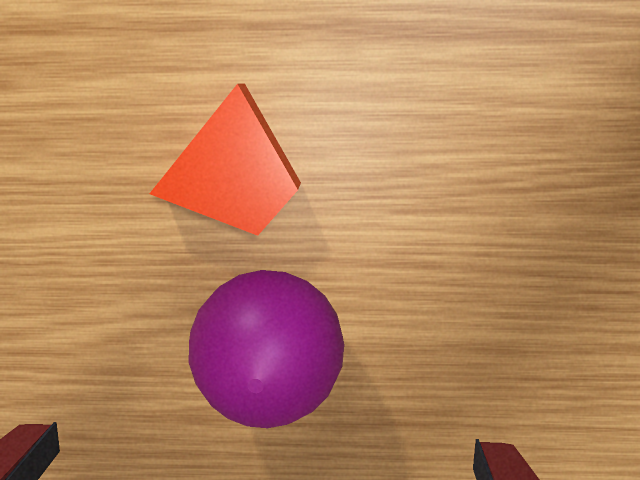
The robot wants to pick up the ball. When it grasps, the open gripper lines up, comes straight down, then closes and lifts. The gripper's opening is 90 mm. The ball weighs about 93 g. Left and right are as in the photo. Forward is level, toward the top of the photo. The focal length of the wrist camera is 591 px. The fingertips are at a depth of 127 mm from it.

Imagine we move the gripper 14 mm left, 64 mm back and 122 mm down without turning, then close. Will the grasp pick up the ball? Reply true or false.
false

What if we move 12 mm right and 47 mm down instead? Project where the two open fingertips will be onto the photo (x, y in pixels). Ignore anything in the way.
(173, 343) and (482, 354)
